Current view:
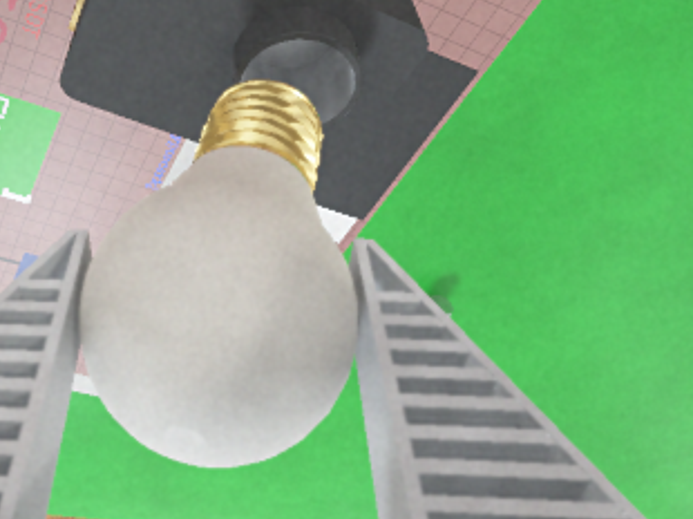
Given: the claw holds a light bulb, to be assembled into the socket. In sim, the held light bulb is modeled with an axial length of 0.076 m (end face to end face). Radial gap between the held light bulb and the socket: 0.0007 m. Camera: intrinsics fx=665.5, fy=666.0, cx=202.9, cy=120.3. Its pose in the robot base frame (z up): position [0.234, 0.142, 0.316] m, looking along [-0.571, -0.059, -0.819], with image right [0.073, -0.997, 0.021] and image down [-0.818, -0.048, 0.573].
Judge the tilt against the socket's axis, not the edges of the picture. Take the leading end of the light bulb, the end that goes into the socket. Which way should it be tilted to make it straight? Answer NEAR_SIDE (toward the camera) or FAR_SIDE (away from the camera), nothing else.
NEAR_SIDE

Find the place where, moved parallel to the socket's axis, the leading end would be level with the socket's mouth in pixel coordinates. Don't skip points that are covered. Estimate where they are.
[263, 90]

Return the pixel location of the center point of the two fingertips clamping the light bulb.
[219, 257]

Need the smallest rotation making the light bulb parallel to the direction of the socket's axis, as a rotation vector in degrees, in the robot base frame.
[11, -5, 1]

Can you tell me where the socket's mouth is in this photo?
[297, 87]

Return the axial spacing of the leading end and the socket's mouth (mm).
12

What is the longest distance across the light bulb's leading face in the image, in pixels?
103

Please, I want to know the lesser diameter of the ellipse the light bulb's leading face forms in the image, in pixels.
84

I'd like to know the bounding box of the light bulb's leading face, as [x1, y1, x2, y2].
[215, 80, 317, 165]

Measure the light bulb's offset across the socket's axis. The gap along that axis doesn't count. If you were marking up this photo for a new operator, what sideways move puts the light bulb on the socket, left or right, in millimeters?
Right, 8 mm

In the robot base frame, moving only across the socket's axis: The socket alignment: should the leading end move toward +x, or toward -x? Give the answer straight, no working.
+x

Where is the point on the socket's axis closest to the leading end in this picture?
[301, 121]

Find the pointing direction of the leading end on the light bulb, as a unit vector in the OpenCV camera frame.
[0.22, -0.56, 0.80]

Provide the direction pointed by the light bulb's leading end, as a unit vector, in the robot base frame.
[0.02, -0.24, -0.97]

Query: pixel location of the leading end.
[265, 124]

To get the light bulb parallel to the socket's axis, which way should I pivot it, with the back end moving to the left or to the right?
right

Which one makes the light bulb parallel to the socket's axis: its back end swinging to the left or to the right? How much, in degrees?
10.1° right
